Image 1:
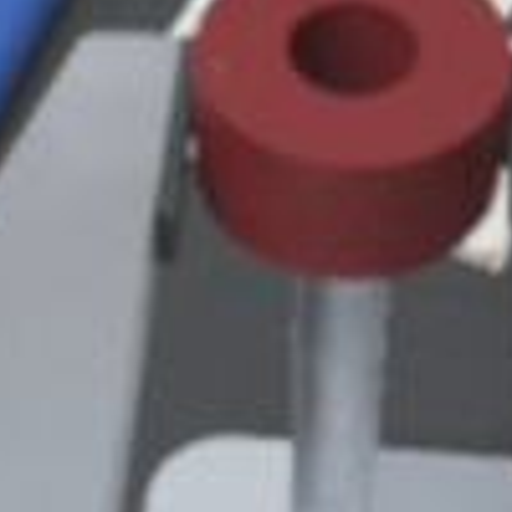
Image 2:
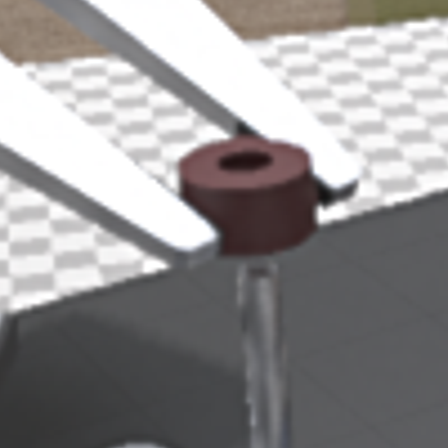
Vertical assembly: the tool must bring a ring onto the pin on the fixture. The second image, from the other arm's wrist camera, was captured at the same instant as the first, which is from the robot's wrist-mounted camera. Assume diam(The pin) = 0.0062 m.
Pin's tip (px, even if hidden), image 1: (346, 208)
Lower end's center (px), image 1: (348, 164)
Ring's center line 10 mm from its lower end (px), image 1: (352, 57)
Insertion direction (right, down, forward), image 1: [-0.01, 0.72, 0.69]
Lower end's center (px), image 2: (251, 229)
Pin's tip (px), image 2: (257, 263)
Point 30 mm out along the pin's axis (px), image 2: (240, 72)
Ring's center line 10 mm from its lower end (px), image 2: (245, 167)
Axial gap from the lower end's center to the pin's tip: 0.5 cm
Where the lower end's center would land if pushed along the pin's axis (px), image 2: (254, 262)
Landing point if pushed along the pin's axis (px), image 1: (345, 217)

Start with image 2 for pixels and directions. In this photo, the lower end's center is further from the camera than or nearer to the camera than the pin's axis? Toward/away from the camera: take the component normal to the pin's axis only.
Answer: Further

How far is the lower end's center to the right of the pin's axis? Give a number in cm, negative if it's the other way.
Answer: -0.1

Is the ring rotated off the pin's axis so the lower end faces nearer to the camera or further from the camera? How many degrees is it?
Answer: Nearer, 0.1°
